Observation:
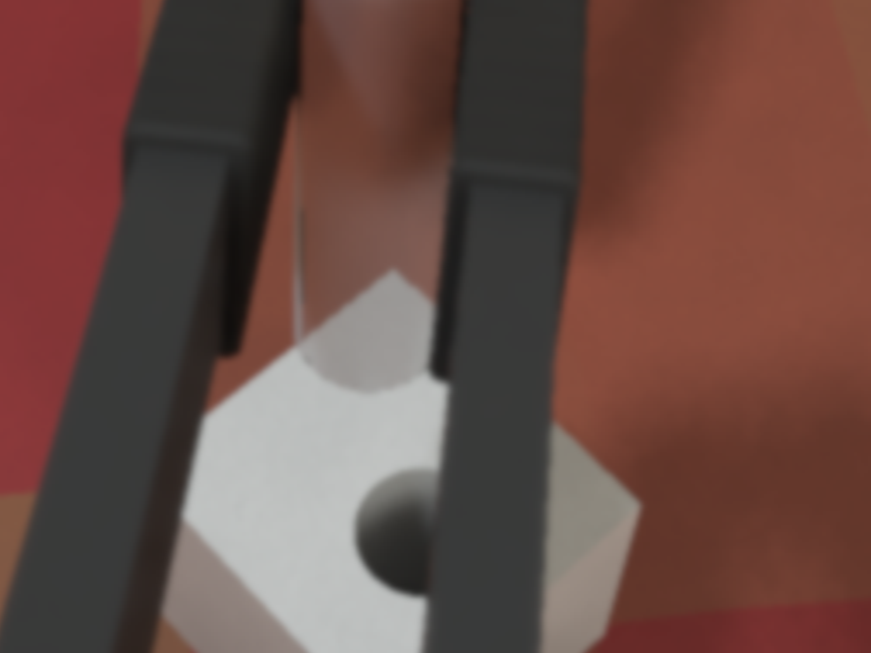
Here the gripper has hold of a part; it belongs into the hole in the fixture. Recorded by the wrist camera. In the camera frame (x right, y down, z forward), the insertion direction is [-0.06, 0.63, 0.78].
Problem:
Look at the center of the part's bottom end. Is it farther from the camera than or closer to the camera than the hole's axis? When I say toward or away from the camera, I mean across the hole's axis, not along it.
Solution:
Farther

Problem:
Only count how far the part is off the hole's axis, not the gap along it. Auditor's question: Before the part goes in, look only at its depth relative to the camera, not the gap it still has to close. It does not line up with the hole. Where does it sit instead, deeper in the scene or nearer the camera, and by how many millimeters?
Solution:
Deeper in the scene, 2.2 mm

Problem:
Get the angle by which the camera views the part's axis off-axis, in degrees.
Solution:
36°

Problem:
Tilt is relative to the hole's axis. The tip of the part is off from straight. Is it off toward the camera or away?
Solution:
toward

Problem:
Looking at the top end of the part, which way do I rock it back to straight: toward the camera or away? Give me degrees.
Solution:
Toward the camera, 7°

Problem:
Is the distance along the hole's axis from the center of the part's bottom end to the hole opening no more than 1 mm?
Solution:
No

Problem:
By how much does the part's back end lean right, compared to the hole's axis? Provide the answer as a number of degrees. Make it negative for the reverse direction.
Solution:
-1

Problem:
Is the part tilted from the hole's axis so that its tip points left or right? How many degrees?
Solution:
Right, 1°

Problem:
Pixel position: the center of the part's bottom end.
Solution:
(368, 336)

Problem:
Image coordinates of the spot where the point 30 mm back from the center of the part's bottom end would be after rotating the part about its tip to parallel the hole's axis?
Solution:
(383, 128)

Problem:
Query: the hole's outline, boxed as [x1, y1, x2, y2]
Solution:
[353, 468, 491, 597]

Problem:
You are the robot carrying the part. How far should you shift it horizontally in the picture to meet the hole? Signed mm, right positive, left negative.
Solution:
+6.2 mm

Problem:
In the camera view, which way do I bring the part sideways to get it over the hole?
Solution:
To the right

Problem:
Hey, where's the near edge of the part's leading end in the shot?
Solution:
(362, 391)

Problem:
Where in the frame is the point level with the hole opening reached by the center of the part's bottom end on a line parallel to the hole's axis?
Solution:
(356, 502)

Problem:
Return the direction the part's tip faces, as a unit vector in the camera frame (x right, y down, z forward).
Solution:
[-0.04, 0.72, 0.69]

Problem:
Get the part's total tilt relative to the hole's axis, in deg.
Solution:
7°
